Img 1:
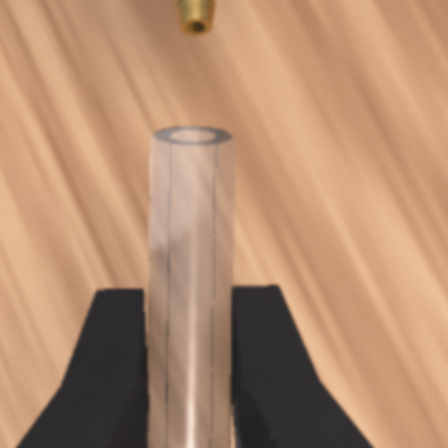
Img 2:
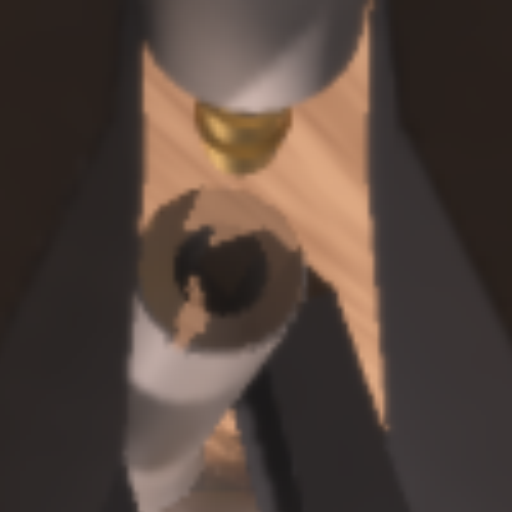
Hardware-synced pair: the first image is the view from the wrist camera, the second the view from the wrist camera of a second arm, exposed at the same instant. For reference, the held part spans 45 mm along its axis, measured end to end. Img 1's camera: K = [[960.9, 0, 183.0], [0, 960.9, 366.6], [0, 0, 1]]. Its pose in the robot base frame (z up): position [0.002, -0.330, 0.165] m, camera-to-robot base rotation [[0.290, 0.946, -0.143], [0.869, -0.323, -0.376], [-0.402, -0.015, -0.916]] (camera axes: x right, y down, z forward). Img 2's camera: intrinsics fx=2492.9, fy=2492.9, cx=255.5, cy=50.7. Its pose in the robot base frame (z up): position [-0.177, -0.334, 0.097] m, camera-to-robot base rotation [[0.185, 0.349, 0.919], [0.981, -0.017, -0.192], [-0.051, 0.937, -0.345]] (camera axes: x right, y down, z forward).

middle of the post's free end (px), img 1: (196,27)
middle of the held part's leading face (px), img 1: (193,135)
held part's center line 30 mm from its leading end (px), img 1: (189,385)
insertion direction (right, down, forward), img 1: [-0.03, -0.98, 0.19]
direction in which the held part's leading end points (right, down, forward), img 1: [0.02, -1.00, 0.01]
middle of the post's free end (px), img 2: (240,141)
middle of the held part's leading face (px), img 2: (221,269)
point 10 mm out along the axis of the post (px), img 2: (234,220)
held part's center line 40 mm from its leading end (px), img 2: (144,407)
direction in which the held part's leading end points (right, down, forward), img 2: [0.15, -0.33, -0.93]
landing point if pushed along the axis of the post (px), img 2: (229,157)
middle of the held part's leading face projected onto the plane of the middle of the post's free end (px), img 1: (189,24)
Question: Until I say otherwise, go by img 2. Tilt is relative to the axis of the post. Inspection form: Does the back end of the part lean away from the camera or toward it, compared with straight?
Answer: The back end leans 9° away from the camera.
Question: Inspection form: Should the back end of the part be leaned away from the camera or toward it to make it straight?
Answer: The back end should be leaned 9° toward the camera.
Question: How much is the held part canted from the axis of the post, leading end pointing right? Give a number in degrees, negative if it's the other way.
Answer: 7
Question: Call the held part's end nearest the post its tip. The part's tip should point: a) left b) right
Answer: a
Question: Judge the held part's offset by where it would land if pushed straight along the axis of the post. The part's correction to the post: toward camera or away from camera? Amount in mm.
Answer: Away from camera, 1.0 mm.
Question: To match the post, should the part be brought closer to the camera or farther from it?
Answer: Farther
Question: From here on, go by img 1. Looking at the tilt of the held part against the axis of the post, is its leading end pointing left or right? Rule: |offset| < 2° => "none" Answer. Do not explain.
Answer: right
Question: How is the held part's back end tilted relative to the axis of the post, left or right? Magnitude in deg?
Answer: left, 3°
